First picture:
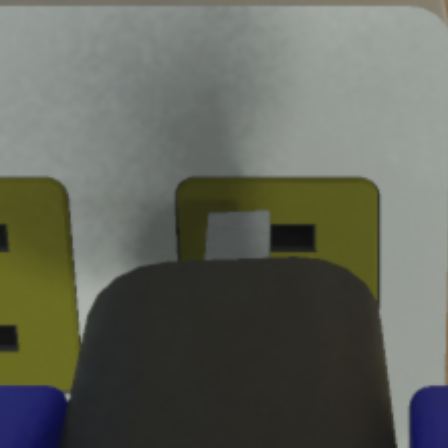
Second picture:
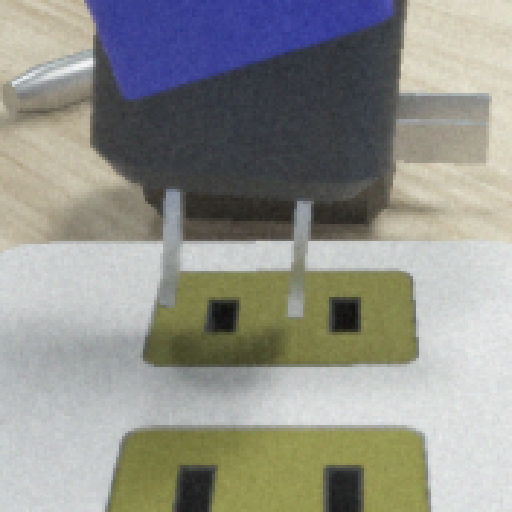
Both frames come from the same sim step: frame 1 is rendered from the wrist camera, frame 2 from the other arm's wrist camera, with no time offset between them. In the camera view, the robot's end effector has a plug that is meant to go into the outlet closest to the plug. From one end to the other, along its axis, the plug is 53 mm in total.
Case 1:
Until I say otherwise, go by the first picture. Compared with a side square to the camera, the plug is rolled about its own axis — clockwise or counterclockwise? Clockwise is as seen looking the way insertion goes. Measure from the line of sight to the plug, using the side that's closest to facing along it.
counterclockwise

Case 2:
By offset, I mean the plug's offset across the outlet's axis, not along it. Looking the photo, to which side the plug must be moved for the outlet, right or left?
Right

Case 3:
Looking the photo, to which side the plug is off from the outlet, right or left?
Left

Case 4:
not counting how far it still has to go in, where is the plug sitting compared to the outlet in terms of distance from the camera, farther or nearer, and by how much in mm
nearer, 4 mm

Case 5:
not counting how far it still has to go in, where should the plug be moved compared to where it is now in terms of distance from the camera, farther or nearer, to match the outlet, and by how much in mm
farther, 4 mm

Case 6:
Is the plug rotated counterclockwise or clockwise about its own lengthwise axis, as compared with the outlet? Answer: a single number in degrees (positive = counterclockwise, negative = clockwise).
0.0

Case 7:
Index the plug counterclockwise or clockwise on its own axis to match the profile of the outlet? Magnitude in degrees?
0.0°

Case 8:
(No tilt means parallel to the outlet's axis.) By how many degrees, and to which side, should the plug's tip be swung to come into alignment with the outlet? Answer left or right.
4.7 degrees, right

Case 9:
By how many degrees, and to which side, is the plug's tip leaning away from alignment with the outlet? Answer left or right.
4.7 degrees, left

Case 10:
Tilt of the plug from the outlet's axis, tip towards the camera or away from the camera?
towards

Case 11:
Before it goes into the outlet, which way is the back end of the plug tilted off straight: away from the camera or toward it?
The back end is tilted 4.9° away from the camera.
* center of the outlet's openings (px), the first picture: (279, 289)
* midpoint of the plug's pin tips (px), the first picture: (241, 265)
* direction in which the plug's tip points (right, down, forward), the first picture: [-0.07, -0.39, 0.92]
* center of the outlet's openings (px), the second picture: (283, 315)
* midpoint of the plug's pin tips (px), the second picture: (232, 302)
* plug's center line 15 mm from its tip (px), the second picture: (242, 161)
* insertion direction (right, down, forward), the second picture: [0.02, 0.91, 0.42]
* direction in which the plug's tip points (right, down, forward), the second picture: [-0.08, 0.93, 0.35]
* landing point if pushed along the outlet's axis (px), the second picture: (233, 331)
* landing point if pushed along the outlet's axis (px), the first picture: (244, 249)

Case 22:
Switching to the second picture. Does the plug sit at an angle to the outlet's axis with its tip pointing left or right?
left

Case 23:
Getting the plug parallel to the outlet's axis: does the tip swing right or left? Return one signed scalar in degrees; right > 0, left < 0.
5.8
